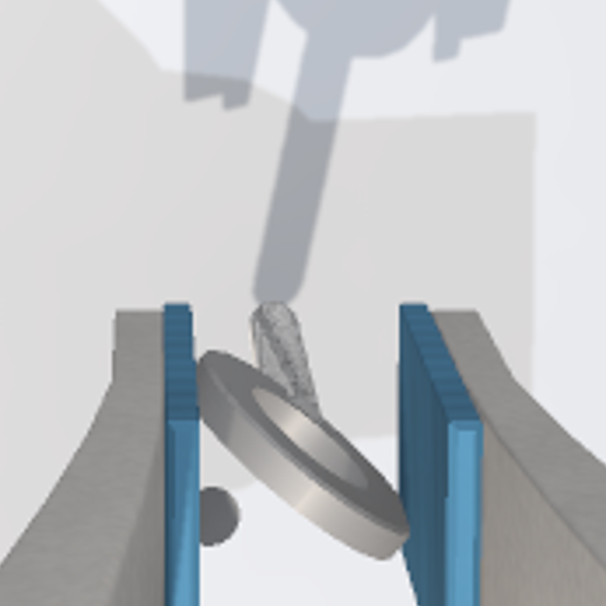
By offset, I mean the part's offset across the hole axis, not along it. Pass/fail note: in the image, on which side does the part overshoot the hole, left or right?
Right
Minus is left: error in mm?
4 mm
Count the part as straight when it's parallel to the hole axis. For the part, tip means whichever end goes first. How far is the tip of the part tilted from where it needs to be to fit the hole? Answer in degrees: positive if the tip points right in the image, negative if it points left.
+13°
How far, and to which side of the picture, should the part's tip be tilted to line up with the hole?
13° to the left
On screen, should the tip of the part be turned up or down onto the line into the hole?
down
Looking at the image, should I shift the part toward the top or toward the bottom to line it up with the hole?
Shift it toward the bottom of the image.
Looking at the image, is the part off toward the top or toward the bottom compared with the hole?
It's off toward the top of the image.
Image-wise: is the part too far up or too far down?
Too far up
